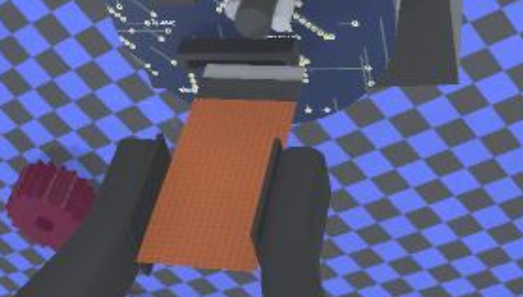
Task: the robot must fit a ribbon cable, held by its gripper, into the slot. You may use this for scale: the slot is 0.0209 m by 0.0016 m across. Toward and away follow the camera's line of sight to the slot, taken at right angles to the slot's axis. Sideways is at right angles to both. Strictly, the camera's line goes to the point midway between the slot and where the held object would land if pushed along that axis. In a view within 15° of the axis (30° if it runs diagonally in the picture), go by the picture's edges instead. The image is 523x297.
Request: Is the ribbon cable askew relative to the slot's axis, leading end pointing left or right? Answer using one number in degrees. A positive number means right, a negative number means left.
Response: 0.0

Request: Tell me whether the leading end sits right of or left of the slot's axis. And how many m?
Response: Right, 0.004 m

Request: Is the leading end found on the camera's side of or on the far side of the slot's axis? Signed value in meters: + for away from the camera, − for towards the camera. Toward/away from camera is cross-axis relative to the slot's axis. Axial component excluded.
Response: -0.004

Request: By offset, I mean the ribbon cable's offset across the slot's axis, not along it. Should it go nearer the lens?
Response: No

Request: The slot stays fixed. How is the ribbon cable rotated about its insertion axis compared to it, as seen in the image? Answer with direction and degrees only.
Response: clockwise 2.3 degrees

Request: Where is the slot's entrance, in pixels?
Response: [235, 64]

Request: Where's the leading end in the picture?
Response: [255, 66]

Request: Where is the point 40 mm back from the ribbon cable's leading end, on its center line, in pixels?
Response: [207, 221]

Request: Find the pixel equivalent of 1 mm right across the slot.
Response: 5.0

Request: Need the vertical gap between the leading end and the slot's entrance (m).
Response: 0.003 m

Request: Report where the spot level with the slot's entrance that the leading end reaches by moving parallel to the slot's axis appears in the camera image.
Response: [258, 57]

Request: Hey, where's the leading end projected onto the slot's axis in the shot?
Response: [232, 73]

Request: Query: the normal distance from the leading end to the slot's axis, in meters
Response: 0.006 m
